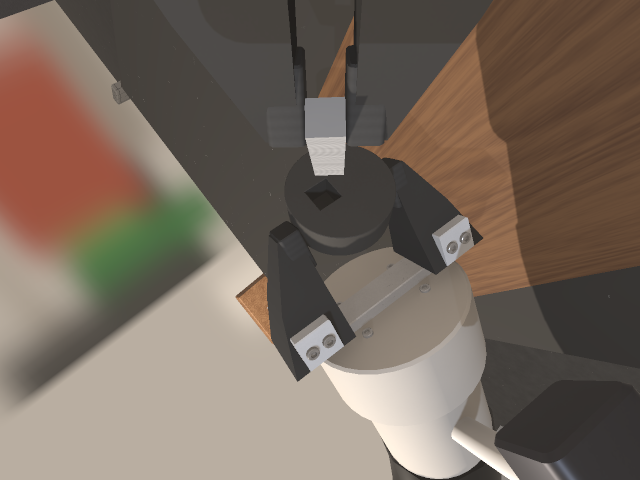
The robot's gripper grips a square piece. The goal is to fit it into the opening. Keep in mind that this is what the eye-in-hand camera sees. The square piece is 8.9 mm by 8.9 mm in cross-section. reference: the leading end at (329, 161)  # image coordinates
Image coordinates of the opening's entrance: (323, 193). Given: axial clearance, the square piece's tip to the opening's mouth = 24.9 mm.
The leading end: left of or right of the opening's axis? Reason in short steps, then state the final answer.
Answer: Leading end at (329, 161), opening at (323, 193)
Gap along the axis ≈ 24.9 mm
Pushed straight in, it lands at (329, 202)
Its miss has a component of 6.5 px right
Scale that way ≈ 2.68 px/mm
Offset = 6.5 / 2.68 = 2.4 mm
Answer: Right
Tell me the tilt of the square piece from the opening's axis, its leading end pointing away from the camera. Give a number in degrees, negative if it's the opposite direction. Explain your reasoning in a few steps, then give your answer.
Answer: Leading end at (329, 161)
30 mm back along its center line: (325, 125)
If it were straight, that would be at (327, 82)
The difference has a component of 35.3 px towards the camera
At about 3.21 px/mm, that's 35.3 / 3.21 = 11.0 mm
Its tail end leans asin(11.0 / 30) = 22° that way, so its leading end points away from the camera
Answer: 22
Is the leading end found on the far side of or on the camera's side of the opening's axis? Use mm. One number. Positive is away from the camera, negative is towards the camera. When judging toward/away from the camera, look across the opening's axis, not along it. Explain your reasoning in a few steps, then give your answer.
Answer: Leading end at (329, 161), opening at (323, 193)
Gap along the axis ≈ 24.9 mm
Pushed straight in, it lands at (329, 202)
Its miss has a component of 9.2 px towards the camera
Scale that way ≈ 2.3 px/mm
Offset = 9.2 / 2.3 = 4.0 mm
Answer: -4.0
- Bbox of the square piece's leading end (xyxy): [314, 146, 343, 175]
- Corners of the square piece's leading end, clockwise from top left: (314, 147), (343, 146), (343, 174), (315, 175)
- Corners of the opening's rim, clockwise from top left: (304, 191), (325, 178), (341, 195), (320, 209)
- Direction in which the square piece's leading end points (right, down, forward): [0.05, 0.06, 1.00]
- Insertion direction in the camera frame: [0.03, 0.43, 0.90]
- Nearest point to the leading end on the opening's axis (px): (320, 151)
